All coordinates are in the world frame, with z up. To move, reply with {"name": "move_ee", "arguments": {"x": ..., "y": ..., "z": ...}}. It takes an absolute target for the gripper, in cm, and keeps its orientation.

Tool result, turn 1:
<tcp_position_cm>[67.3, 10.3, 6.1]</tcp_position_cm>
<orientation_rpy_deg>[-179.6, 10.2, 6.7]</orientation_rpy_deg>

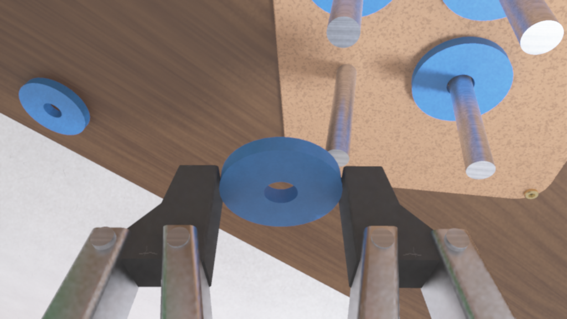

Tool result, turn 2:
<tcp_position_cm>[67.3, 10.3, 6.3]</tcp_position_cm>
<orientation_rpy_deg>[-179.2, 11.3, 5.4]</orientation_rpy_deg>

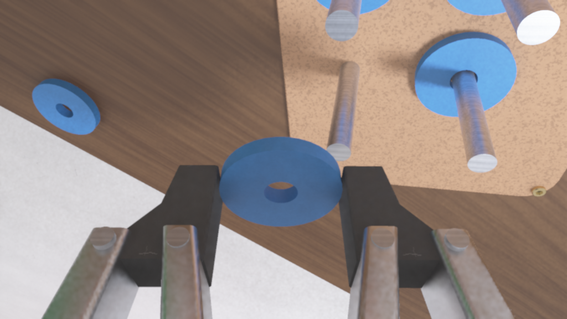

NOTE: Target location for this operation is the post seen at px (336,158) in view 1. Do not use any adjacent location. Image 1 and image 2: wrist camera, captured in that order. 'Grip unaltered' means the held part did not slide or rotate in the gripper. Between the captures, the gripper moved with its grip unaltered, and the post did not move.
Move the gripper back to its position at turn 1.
{"name": "move_ee", "arguments": {"x": 67.3, "y": 10.3, "z": 6.1}}
